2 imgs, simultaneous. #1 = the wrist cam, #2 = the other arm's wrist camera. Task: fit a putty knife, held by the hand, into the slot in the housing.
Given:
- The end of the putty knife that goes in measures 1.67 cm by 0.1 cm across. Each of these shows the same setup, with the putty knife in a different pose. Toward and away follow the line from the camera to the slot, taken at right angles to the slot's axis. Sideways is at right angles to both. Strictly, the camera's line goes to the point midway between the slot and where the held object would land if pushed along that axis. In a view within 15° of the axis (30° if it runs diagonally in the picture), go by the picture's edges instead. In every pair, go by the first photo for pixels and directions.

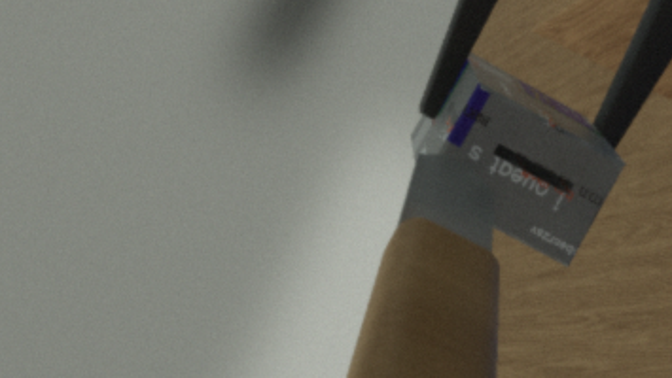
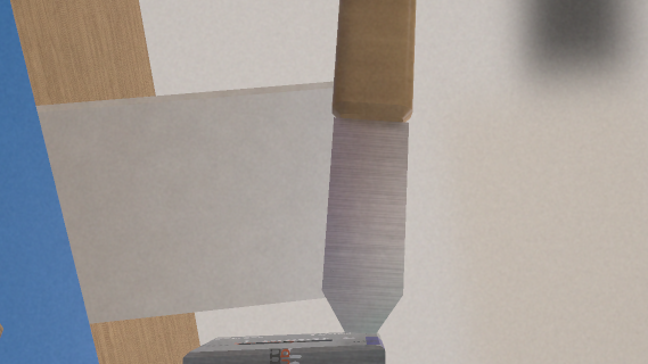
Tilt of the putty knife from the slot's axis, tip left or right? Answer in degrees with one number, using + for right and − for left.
8
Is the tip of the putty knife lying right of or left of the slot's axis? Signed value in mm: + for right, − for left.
-13
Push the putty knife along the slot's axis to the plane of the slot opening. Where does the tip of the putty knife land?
[457, 161]

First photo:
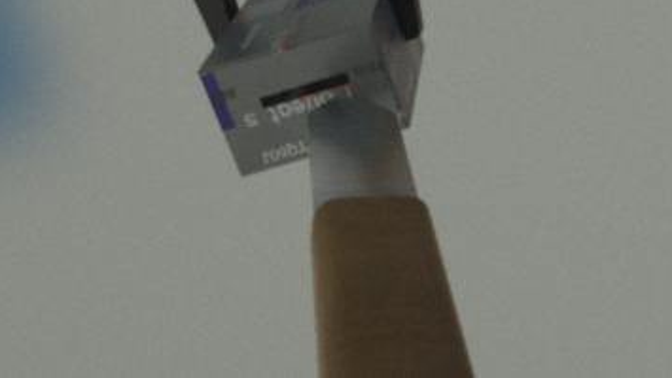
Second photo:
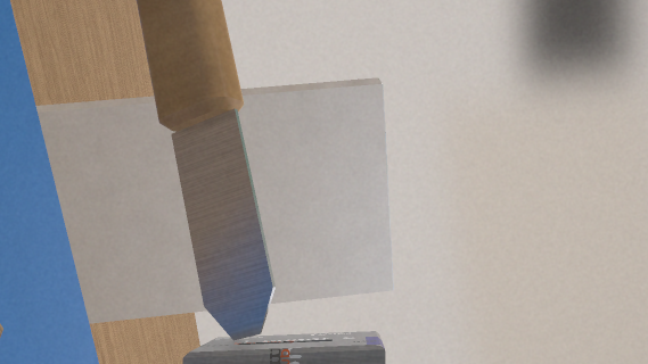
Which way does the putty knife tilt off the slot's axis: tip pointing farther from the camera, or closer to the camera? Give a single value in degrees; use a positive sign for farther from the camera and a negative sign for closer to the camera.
5
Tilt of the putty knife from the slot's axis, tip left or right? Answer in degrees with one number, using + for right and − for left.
-11
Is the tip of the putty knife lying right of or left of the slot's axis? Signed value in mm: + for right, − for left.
9
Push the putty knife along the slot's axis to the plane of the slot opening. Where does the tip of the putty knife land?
[349, 96]

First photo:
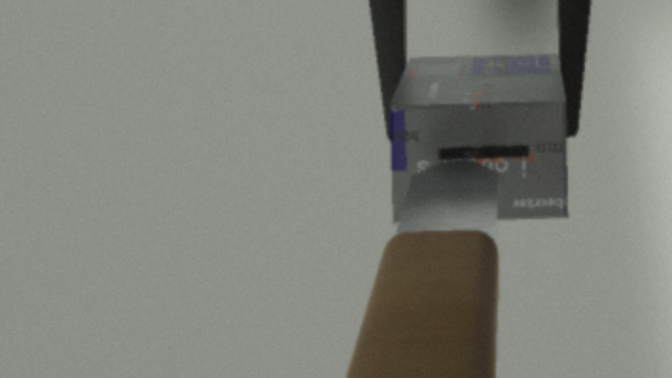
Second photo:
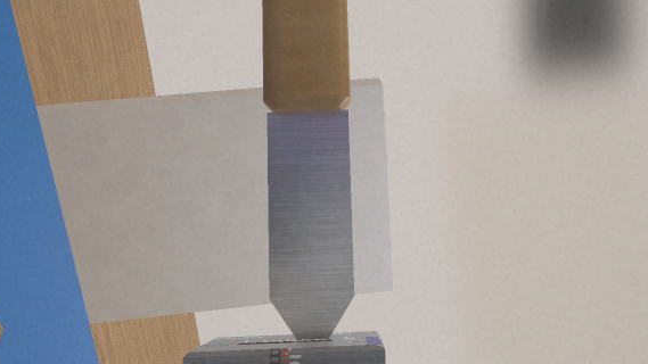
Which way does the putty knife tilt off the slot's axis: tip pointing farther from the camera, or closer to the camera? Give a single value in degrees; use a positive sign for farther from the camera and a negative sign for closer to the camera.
0
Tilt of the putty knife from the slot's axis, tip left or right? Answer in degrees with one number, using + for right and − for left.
0
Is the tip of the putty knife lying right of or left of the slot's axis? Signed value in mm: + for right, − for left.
-5
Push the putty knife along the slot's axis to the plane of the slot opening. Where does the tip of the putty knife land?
[457, 162]

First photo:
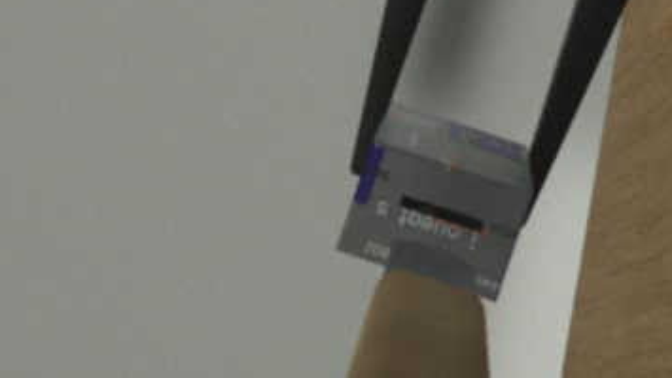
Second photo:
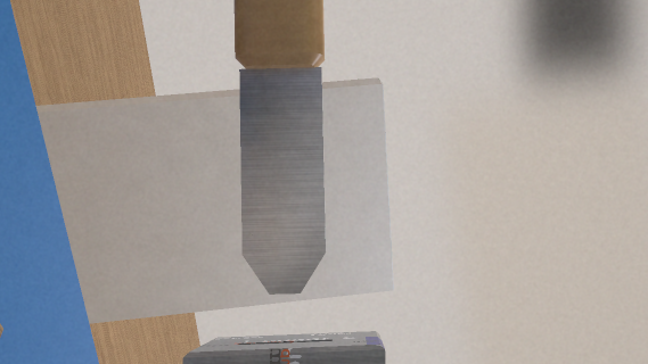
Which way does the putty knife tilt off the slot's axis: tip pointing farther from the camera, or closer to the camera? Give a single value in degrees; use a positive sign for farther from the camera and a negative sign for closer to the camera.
6
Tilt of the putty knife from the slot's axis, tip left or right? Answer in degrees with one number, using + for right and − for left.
-1
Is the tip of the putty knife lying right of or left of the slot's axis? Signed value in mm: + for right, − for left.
0
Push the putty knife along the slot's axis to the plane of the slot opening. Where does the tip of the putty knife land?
[437, 232]

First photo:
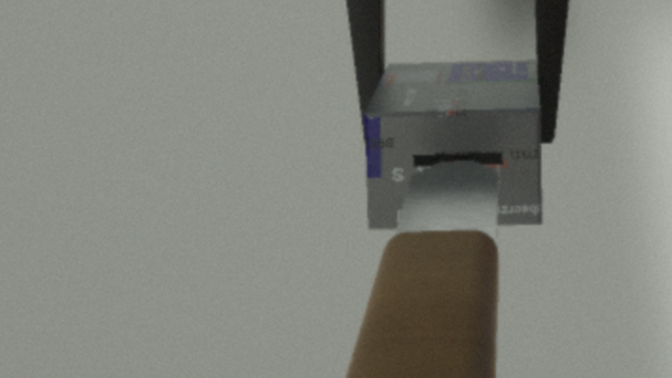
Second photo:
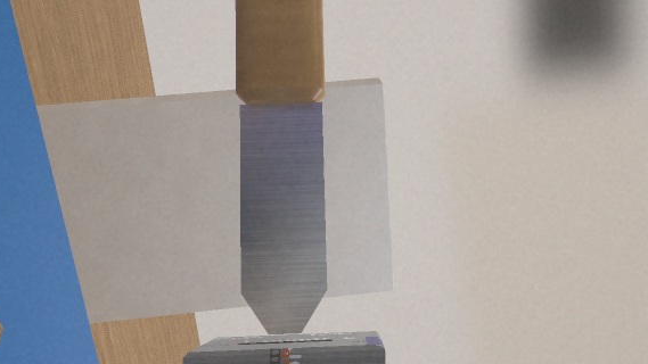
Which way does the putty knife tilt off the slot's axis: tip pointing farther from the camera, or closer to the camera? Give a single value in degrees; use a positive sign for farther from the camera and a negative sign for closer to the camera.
0
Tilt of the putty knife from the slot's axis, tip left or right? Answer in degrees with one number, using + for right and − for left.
0
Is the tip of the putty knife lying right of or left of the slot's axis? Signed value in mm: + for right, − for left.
0
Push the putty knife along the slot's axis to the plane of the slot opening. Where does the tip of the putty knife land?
[458, 159]

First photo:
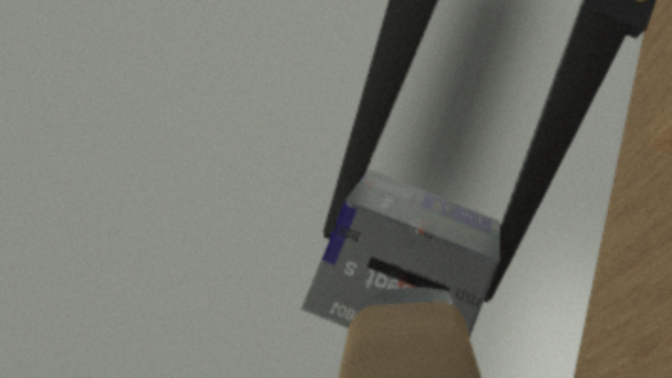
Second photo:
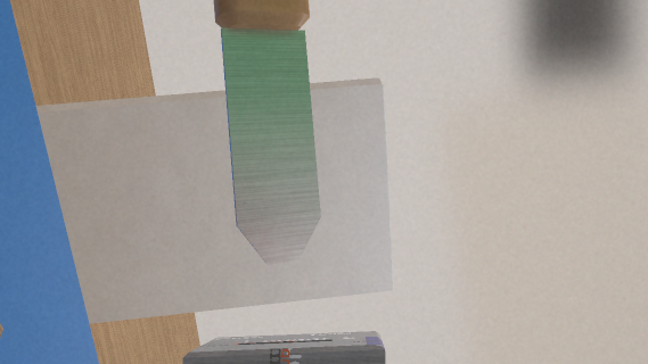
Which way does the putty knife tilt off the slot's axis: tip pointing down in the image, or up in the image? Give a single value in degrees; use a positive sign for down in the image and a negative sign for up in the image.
5
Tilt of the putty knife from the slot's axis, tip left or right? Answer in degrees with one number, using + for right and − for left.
-5
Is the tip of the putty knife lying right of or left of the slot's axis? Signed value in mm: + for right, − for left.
1
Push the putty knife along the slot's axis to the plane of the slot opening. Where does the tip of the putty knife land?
[411, 269]
